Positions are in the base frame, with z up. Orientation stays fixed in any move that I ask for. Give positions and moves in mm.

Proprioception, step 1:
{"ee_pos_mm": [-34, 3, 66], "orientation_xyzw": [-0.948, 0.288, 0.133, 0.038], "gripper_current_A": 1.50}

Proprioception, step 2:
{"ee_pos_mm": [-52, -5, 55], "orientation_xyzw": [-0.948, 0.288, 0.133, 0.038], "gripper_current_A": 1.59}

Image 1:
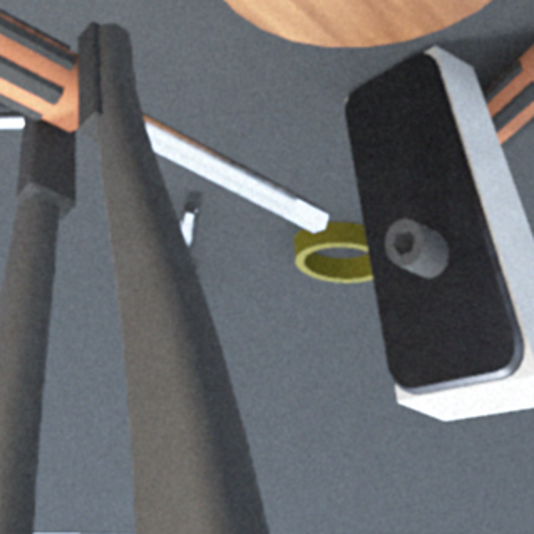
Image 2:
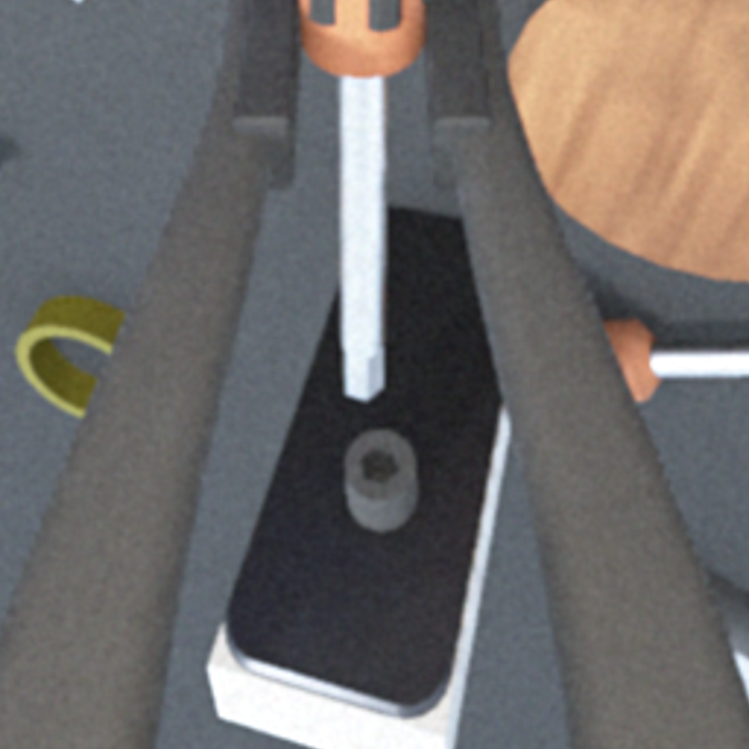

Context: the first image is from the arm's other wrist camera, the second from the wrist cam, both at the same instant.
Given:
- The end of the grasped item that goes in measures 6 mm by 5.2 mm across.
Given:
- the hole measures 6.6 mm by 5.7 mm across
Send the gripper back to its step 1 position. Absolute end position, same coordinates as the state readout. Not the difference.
[-34, 3, 66]
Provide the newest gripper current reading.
1.59 A
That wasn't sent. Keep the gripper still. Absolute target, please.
[-52, -5, 55]
